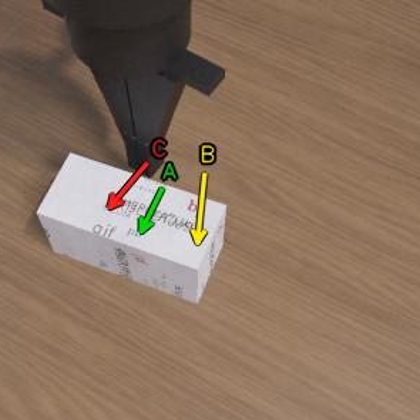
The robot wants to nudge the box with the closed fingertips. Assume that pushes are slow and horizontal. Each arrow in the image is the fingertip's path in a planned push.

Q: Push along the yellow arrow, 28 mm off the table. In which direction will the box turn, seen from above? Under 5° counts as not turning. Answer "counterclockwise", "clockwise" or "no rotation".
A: clockwise
